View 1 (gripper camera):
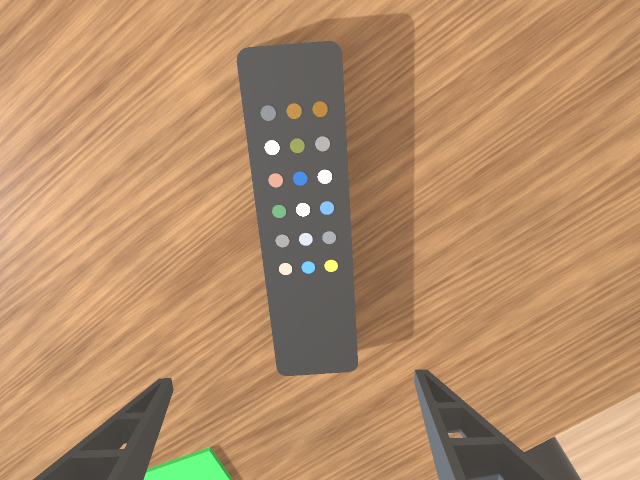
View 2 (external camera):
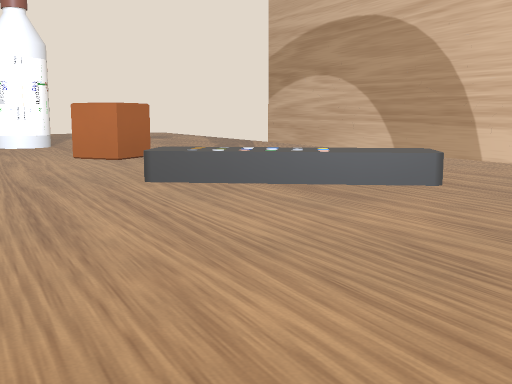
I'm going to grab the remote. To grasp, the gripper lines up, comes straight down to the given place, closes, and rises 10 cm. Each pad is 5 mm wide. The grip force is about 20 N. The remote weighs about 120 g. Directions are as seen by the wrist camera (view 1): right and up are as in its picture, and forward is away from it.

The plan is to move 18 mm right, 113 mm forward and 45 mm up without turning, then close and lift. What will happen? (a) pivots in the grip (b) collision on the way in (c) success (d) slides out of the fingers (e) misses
b
